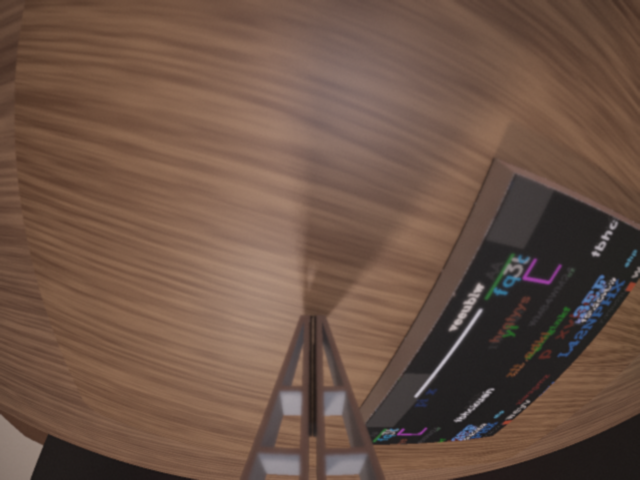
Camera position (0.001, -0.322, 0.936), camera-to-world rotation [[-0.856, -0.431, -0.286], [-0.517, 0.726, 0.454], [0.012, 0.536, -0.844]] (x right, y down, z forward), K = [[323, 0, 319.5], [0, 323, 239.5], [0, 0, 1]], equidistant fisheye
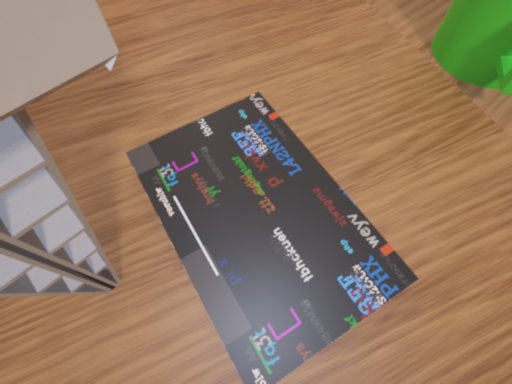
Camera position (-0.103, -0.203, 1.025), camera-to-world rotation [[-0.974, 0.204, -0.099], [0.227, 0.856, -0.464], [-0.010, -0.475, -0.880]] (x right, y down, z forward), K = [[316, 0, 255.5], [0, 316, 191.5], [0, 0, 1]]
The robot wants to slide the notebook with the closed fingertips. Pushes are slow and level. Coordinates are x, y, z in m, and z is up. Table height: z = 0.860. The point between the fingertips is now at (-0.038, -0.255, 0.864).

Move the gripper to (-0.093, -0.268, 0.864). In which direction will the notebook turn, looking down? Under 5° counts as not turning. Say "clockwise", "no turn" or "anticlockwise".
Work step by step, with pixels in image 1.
The push goes from (313, 324) to (454, 349).
In image 1, it goes mostly right.
The center of mass is at (501, 357). Projected to the push's height, it's at (500, 353).
The push's line passes through the center of mass.
Pushing right, through the center of mass, slides it with almost no turn.
Answer: no turn
